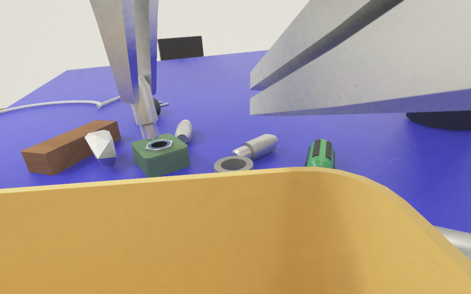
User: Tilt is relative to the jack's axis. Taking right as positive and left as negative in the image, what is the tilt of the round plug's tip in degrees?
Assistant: 3.5°
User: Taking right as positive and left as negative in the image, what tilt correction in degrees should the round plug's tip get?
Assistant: -3.5°
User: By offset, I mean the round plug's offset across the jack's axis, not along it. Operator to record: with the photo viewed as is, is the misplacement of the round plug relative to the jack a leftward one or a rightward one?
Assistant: Leftward
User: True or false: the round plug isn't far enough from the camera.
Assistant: True
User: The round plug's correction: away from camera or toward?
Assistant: Away from the camera.
